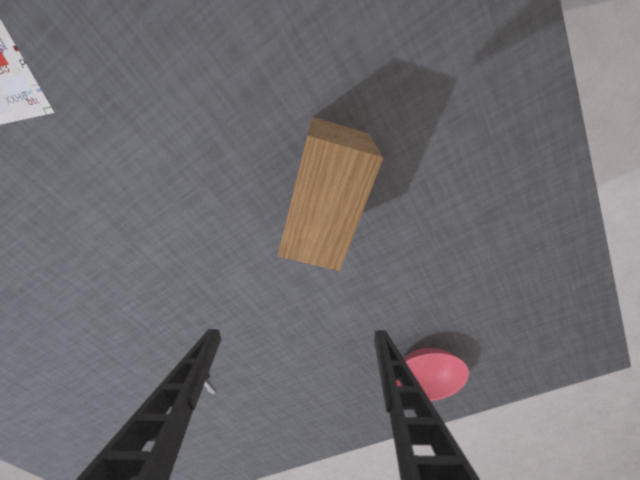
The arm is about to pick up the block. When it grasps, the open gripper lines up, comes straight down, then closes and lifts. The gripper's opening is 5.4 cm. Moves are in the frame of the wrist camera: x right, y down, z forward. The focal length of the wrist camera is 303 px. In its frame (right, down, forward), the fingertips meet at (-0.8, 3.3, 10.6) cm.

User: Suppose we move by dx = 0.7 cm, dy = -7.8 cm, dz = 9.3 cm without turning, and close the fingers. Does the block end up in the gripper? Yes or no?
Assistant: No
